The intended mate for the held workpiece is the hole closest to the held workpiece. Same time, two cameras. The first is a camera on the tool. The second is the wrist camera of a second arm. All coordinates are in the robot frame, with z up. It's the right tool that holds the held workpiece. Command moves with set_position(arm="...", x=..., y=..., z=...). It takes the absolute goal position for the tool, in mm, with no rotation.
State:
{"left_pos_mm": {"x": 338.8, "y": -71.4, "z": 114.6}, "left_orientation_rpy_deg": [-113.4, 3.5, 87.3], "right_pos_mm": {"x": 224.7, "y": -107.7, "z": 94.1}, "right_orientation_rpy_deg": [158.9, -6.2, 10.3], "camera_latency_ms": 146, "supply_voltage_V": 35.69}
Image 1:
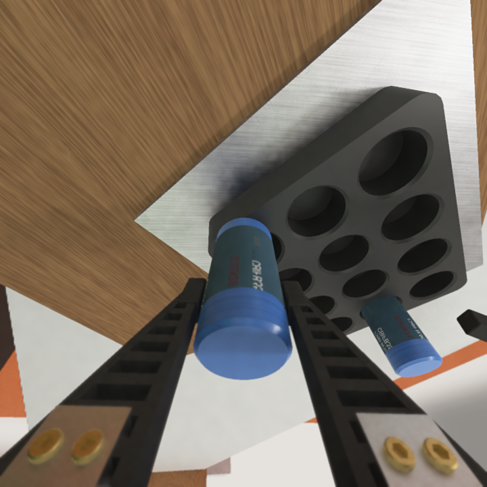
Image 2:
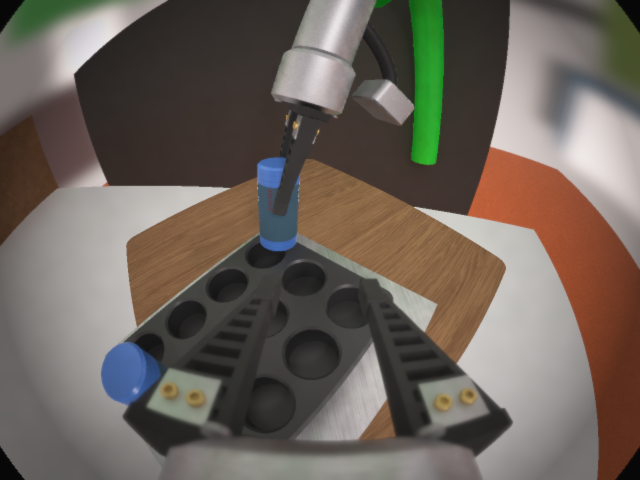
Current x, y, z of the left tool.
{"x": 338.8, "y": -71.4, "z": 114.6}
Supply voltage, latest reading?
35.69 V
